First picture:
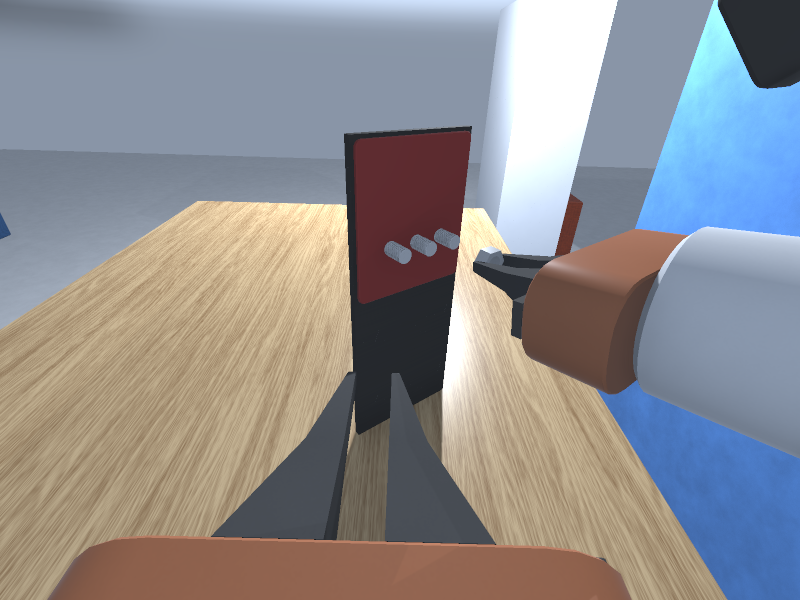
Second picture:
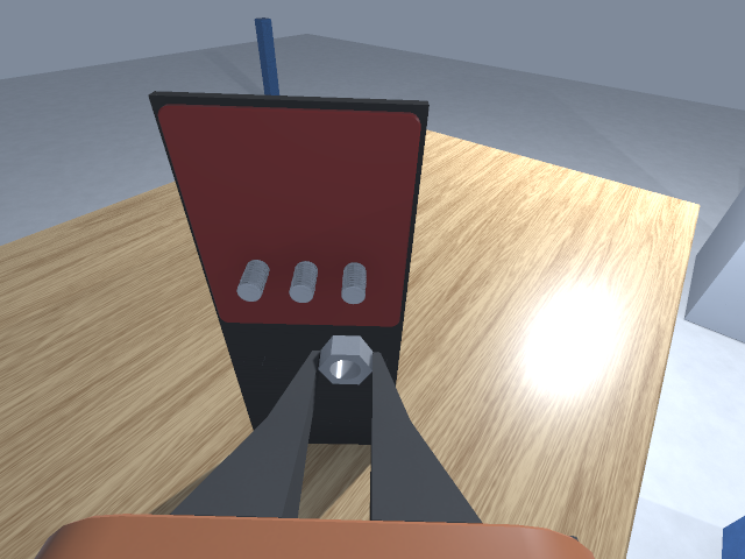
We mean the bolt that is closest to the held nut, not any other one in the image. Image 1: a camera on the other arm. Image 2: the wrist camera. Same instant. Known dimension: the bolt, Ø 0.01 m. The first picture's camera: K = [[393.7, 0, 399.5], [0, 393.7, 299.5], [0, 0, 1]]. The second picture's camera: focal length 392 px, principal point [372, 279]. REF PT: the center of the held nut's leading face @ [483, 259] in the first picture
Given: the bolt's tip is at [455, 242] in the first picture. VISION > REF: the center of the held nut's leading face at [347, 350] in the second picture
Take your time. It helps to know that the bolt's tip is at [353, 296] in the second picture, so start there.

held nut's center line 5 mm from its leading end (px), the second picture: [346, 361]
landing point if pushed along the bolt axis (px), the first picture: [453, 245]
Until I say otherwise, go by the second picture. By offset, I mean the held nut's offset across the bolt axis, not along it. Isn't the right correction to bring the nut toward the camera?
Yes
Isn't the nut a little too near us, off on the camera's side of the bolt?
No
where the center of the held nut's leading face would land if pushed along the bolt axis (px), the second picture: [350, 299]
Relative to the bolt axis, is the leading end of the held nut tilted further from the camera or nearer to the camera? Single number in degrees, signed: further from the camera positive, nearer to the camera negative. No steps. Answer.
0
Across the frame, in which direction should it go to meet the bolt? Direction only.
right
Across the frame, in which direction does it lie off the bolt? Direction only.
left
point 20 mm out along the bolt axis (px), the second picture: [351, 333]
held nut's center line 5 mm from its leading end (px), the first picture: [489, 262]
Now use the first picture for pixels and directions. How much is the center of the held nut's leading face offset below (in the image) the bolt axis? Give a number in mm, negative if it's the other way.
2.1
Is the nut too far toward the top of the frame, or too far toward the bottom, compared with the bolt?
Too far toward the bottom
